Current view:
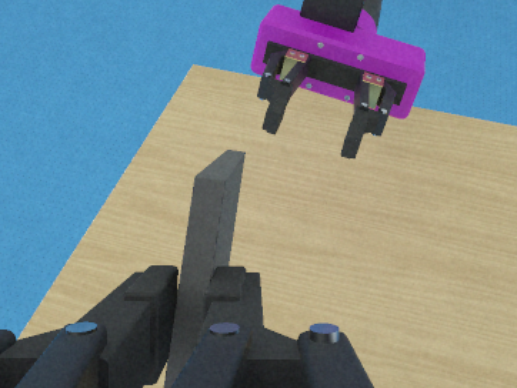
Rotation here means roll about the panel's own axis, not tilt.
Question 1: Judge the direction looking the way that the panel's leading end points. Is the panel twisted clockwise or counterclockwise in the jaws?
clockwise

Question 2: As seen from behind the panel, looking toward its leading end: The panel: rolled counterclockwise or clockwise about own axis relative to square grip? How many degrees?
7.8° clockwise

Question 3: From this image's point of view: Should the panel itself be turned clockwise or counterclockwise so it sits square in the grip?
counterclockwise
